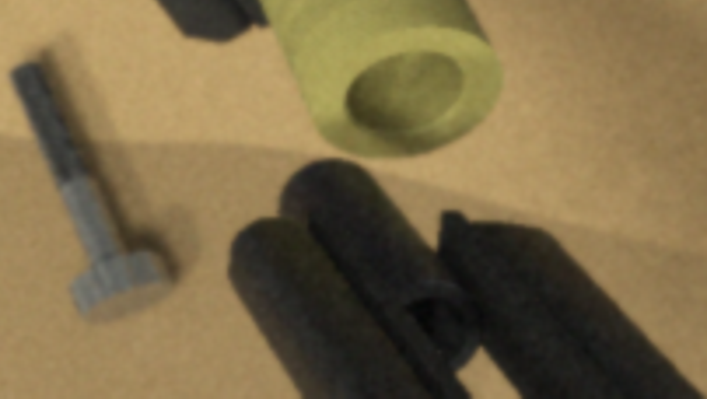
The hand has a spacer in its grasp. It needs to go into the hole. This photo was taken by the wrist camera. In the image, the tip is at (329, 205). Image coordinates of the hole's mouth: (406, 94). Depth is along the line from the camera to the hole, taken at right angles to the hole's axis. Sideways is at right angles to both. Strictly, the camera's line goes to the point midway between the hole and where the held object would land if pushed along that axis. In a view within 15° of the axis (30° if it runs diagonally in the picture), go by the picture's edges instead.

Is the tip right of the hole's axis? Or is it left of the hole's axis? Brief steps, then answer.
Tip at (329, 205), hole at (406, 94)
Gap along the axis ≈ 8.5 mm
Pushed straight in, it lands at (286, 104)
Its miss has a component of 113.7 px left
Scale that way ≈ 15.41 px/mm
Offset = 113.7 / 15.41 = 7.4 mm
Answer: left

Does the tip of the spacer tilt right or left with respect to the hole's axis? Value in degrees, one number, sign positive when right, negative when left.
-9

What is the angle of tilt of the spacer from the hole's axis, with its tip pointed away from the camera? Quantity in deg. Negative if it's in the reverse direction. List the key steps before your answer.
If it were straight, the spacer would be seen about 53° from end-on
It's seen about 34° from end-on
Its tail end leans 53 - 34 = 19° closer to the camera, so its tip points farther from the camera
Answer: 19
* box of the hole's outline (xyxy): [347, 53, 466, 135]
